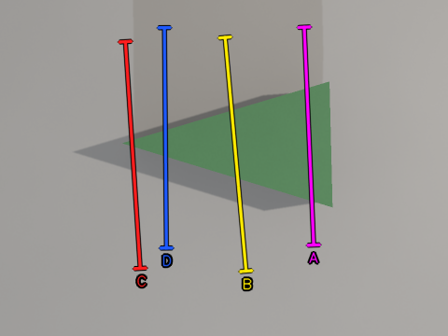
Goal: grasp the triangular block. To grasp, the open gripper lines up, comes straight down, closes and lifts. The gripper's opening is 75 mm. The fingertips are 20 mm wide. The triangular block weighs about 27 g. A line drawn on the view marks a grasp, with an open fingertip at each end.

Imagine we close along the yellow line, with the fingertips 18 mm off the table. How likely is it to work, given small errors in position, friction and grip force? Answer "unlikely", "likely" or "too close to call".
likely
